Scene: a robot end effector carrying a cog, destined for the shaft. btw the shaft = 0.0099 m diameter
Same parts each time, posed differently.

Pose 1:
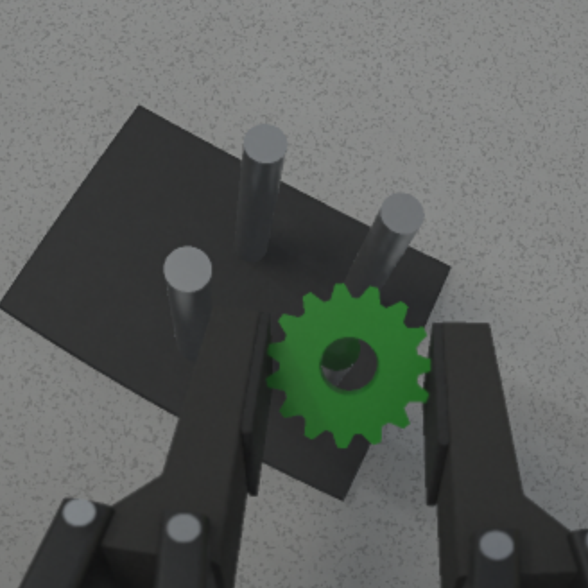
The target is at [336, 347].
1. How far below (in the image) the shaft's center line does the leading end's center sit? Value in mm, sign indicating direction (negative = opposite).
4.6
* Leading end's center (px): [349, 363]

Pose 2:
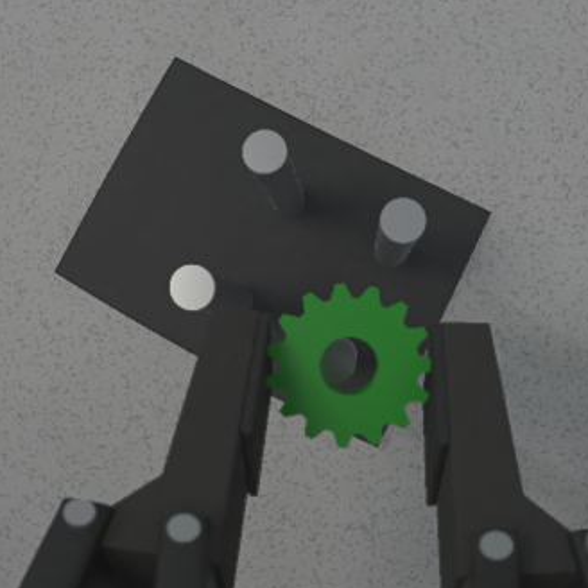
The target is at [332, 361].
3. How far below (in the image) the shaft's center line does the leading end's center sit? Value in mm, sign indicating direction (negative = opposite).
-0.1
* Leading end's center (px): [349, 363]

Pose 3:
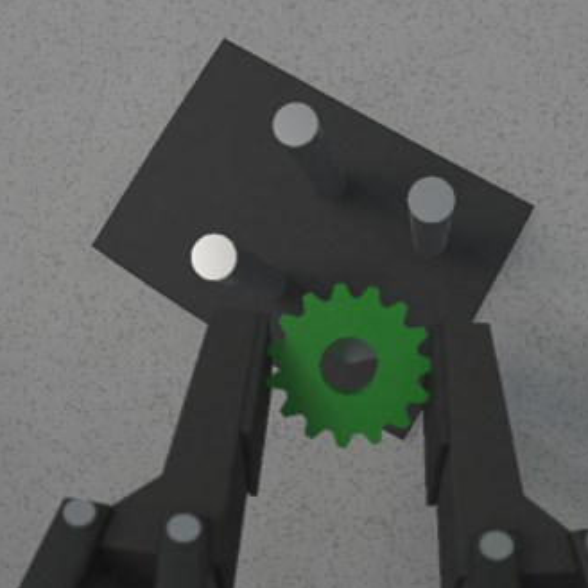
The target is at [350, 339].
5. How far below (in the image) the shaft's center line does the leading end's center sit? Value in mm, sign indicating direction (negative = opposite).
4.8
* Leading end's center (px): [349, 363]

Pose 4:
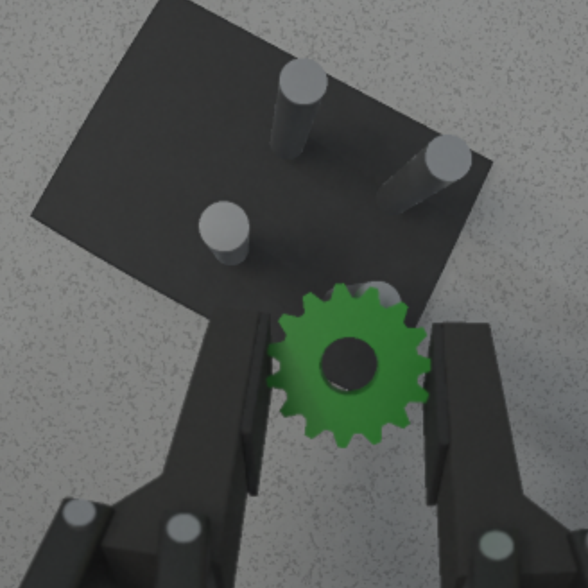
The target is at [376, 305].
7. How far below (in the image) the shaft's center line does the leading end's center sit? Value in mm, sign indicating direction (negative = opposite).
11.4
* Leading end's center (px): [349, 363]

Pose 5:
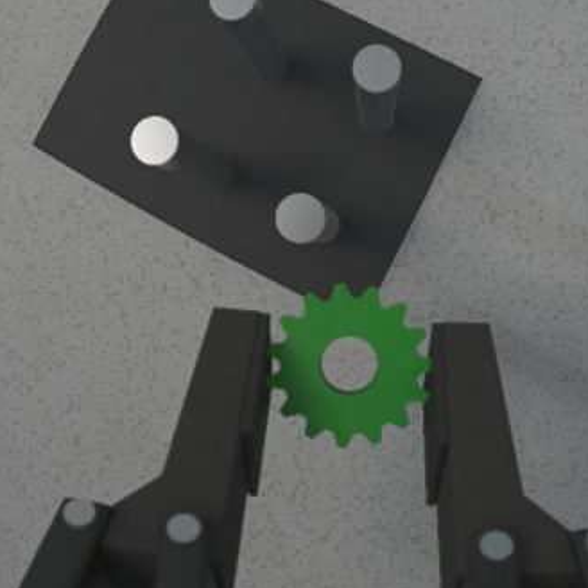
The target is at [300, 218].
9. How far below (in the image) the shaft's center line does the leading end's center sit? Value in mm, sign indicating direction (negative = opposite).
28.4
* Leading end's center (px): [349, 363]

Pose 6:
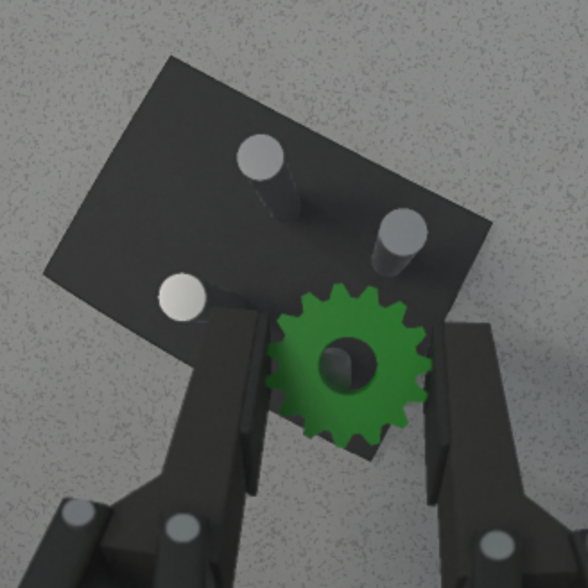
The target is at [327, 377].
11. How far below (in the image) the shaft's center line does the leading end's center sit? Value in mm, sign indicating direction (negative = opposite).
-3.2
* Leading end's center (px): [349, 363]

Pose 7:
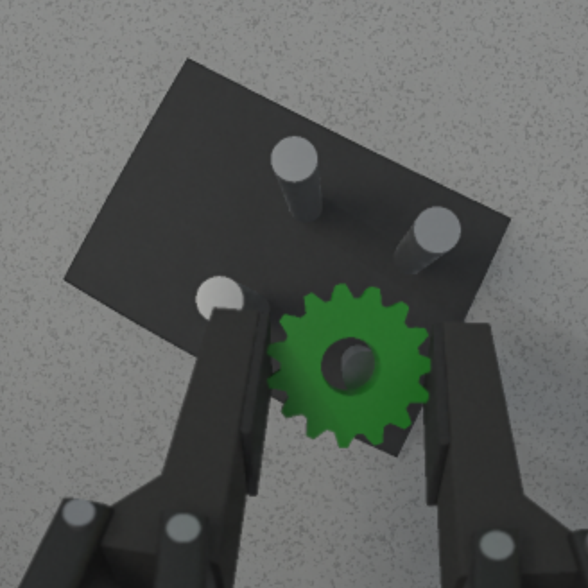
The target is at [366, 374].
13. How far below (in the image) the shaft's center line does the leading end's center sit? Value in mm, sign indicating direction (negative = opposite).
-2.8
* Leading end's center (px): [347, 363]

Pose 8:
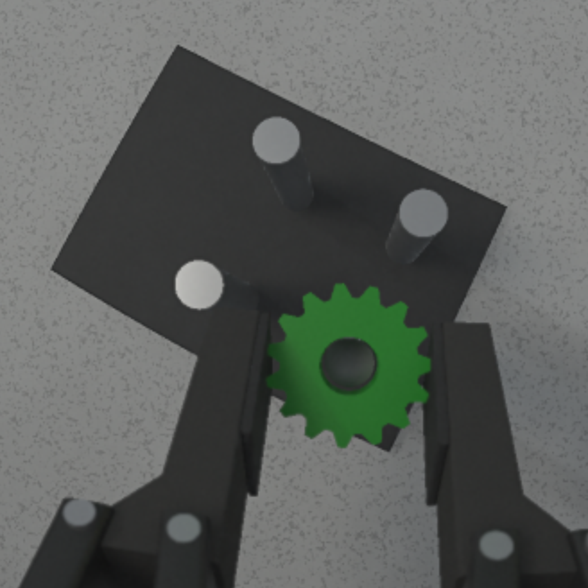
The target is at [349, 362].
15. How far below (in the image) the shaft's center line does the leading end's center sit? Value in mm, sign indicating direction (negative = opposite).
0.0
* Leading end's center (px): [349, 363]
